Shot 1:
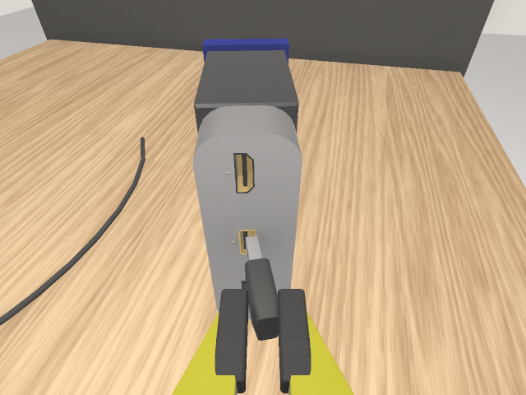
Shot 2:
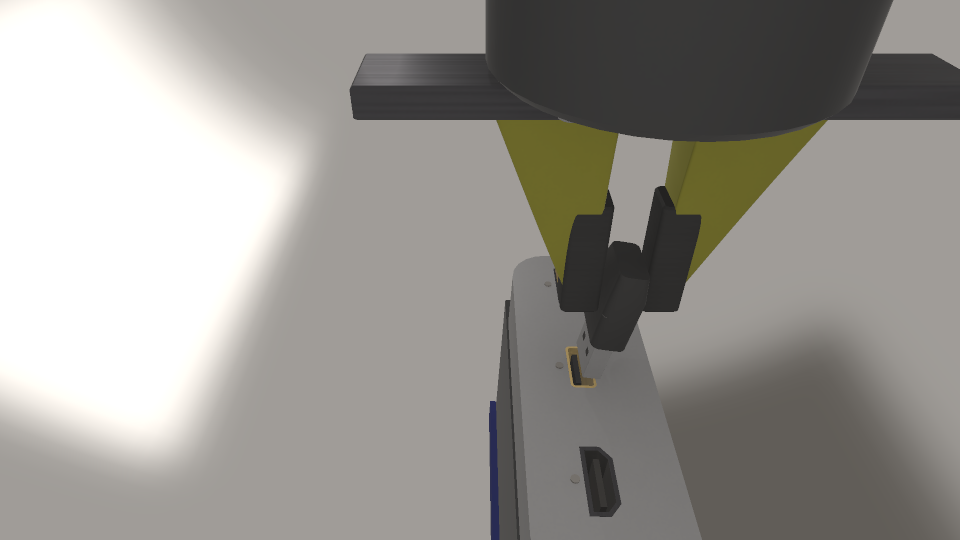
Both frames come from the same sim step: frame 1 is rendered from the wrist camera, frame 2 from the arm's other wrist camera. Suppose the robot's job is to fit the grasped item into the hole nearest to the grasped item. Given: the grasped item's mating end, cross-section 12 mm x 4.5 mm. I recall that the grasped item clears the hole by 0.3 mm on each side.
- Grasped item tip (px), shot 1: [251, 246]
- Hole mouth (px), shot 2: [580, 366]
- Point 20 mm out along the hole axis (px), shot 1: [248, 288]
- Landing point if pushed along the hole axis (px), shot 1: [251, 242]
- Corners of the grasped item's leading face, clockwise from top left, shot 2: [576, 342], [592, 344], [600, 380], [582, 377]
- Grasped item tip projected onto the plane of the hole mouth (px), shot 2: [586, 366]
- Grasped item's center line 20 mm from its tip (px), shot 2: [612, 301]

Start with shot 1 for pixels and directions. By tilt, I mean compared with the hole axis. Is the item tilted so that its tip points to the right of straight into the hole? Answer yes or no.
no

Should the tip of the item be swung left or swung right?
It should be swung right.
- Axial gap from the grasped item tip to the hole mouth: 0.2 cm
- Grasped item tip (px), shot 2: [587, 360]
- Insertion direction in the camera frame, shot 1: [-0.04, -0.65, 0.76]
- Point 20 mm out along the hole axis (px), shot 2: [592, 307]
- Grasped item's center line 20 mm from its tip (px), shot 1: [261, 293]
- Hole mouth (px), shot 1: [247, 242]

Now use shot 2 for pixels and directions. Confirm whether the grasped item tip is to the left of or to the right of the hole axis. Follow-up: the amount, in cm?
0.1 cm right

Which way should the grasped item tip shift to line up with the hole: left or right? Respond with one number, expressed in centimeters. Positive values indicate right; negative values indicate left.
-0.1
